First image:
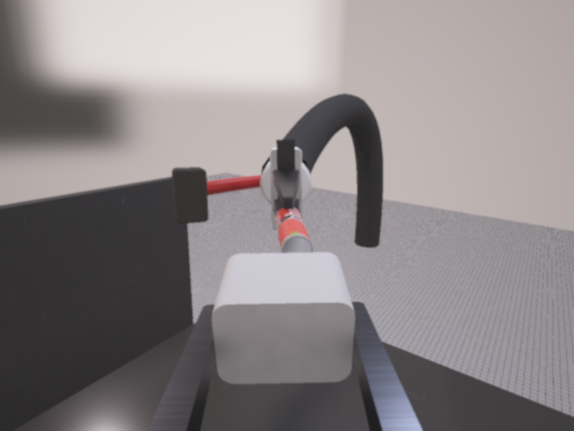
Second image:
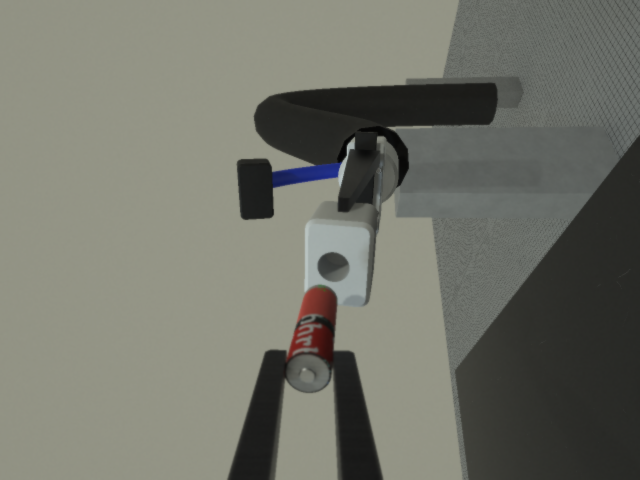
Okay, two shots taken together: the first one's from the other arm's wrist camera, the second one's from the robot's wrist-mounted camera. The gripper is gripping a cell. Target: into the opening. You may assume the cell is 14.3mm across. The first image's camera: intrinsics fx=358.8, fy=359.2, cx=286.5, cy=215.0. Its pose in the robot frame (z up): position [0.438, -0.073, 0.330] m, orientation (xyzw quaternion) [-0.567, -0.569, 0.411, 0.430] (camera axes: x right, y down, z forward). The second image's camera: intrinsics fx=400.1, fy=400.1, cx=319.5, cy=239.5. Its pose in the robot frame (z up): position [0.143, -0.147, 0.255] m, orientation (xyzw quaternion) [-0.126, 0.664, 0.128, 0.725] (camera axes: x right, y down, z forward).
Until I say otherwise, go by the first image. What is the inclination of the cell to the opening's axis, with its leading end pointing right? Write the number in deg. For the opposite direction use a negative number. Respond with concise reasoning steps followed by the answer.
Leading end at x=297, y=250
50 mm back along its center line: x=288, y=218
If it were straight, that would be at x=293, y=209
The difference has a component of 6.2 px left
At about 1.73 px/mm, that's 6.2 / 1.73 = 3.6 mm
Its rear end leans asin(3.6 / 50) = 4° that way, so its leading end points right
Answer: 4

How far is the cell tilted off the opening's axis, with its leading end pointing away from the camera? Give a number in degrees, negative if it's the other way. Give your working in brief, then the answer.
Leading end at x=297, y=250
50 mm back along its center line: x=288, y=218
If it were straight, that would be at x=293, y=209
The difference has a component of 8.2 px away from the camera
At about 1.6 px/mm, that's 8.2 / 1.6 = 5.1 mm
Its rear end leans asin(5.1 / 50) = 6° that way, so its leading end points toward the camera
Answer: -6

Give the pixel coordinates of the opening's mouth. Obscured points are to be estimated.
x=285, y=281

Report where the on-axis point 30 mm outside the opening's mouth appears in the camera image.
x=285, y=246

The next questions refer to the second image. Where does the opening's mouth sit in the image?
x=333, y=267

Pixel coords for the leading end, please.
x=320, y=300

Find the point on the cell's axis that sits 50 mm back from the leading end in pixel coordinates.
x=307, y=373

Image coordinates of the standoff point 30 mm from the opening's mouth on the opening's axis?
x=321, y=298

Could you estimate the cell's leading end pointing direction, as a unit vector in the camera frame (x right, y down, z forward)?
[0.08, -0.29, 0.95]

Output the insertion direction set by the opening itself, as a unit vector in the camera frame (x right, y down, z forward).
[0.18, -0.35, 0.92]

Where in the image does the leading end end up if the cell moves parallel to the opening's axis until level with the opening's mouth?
x=329, y=277

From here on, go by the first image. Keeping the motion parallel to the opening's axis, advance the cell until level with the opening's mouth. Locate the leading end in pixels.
x=299, y=277
